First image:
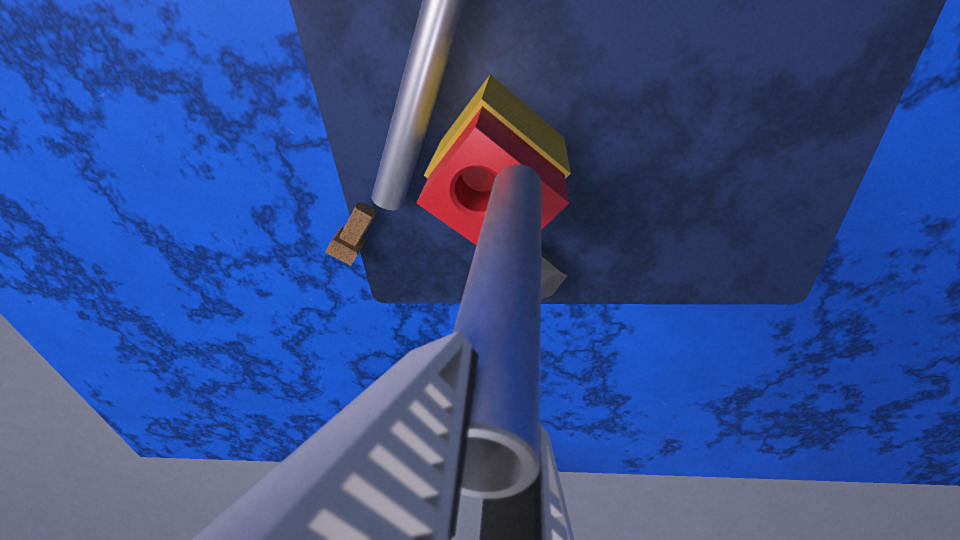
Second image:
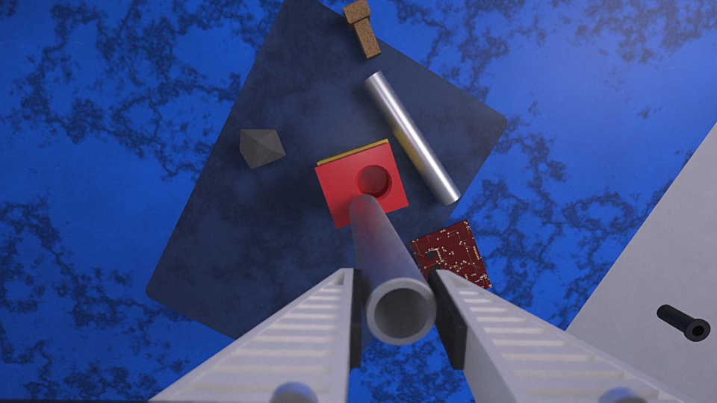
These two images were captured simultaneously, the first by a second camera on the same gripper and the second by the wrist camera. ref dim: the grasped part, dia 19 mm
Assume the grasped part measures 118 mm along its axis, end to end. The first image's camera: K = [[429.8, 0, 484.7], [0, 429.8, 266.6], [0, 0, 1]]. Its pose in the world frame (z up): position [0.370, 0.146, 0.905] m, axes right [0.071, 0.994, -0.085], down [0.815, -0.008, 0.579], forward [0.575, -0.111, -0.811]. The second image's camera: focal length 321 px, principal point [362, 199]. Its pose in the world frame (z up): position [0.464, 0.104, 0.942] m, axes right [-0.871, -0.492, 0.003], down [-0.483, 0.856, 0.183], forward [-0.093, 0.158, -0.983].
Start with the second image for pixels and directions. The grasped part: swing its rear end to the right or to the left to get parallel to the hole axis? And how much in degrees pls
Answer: Left, 4.0°
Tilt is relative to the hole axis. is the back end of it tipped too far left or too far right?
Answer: right
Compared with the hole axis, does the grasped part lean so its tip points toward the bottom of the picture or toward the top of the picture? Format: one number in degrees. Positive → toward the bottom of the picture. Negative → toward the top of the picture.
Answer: -0.6
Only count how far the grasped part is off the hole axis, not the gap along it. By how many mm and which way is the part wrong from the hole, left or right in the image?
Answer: 5.5 mm left
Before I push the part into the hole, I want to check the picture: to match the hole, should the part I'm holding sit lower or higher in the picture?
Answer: higher
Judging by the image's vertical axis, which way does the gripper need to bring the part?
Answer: Up
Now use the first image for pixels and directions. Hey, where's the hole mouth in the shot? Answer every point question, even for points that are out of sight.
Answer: [477, 192]
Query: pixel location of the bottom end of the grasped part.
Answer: [517, 188]
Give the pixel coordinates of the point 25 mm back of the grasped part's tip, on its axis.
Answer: [513, 215]
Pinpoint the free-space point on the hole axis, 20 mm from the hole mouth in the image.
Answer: [472, 216]
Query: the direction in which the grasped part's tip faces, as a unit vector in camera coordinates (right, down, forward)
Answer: [0.12, -0.52, 0.84]
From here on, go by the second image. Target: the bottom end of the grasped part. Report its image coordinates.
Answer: [364, 209]
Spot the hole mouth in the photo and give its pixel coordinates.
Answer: [373, 183]
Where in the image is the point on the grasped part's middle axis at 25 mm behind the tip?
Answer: [368, 219]
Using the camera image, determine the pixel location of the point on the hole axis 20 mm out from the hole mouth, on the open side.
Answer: [374, 188]
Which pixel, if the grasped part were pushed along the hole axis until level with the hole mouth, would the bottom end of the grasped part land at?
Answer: [364, 208]
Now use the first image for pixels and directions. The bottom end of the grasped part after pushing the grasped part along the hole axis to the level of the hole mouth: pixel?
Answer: [517, 184]
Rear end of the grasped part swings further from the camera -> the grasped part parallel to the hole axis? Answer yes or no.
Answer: Yes
